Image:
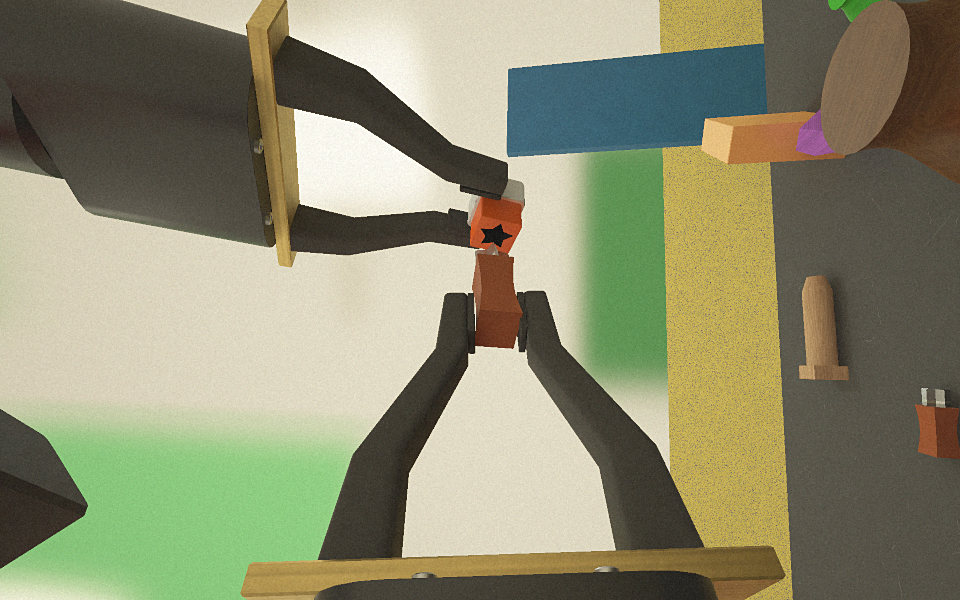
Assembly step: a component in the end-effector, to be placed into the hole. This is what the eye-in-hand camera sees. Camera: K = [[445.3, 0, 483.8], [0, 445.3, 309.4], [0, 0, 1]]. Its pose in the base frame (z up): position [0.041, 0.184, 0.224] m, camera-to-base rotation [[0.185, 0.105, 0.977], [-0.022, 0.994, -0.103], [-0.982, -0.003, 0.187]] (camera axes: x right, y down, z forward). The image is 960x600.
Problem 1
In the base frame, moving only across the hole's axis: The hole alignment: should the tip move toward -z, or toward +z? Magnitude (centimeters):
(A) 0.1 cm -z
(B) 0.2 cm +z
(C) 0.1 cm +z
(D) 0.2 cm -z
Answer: D

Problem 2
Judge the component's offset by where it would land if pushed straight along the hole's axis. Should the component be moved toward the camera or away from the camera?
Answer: toward the camera

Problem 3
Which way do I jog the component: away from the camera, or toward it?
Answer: toward

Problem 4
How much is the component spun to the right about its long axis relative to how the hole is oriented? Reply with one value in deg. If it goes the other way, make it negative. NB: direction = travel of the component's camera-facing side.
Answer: -8

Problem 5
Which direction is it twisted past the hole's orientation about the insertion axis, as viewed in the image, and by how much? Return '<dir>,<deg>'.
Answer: counterclockwise,8

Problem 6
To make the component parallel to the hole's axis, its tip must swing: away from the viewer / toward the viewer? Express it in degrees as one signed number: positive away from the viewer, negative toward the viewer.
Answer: -15

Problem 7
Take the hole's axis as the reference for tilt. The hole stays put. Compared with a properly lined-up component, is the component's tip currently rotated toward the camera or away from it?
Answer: The tip is rotated 15° away from the camera.

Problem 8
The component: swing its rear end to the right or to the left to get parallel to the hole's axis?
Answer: left

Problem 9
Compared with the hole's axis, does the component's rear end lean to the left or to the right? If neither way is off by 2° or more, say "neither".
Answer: right

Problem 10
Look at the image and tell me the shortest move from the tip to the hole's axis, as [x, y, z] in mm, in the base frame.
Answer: [-0.6, -0.5, -1.7]

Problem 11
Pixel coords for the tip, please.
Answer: [491, 256]

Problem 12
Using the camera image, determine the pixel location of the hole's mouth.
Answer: [495, 236]

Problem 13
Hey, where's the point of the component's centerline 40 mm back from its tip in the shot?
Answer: [496, 326]

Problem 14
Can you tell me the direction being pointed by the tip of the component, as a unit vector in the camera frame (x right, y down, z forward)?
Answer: [-0.04, -0.66, 0.75]

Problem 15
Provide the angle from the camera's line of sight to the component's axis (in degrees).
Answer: 34°

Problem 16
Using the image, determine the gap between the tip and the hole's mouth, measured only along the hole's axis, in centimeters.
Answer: 1.0 cm

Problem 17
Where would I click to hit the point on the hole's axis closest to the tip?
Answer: [495, 254]

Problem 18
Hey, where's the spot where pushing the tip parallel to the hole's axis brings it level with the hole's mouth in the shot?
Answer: [491, 237]

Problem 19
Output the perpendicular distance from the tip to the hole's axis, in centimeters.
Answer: 0.2 cm
